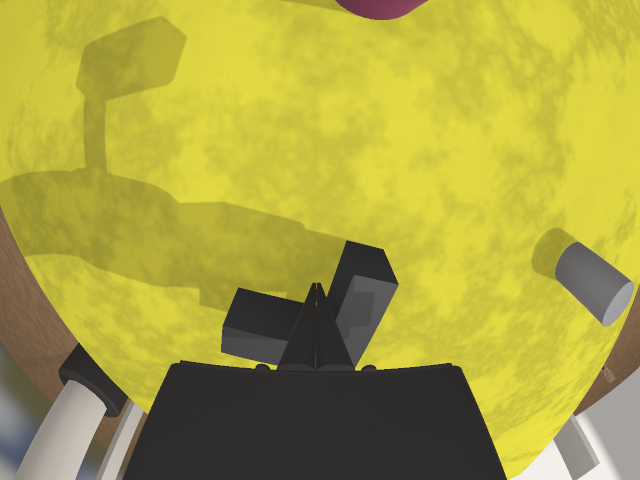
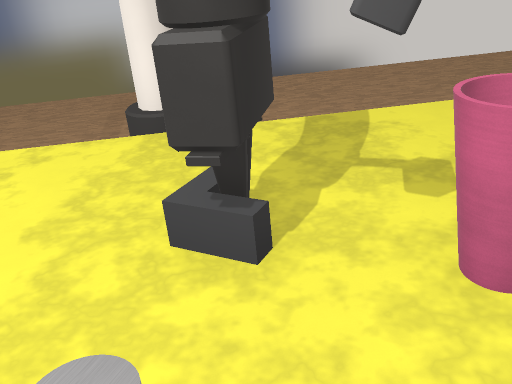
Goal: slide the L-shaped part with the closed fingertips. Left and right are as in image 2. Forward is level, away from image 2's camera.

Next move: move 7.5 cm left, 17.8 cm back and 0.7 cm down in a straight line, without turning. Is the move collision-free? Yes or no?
No
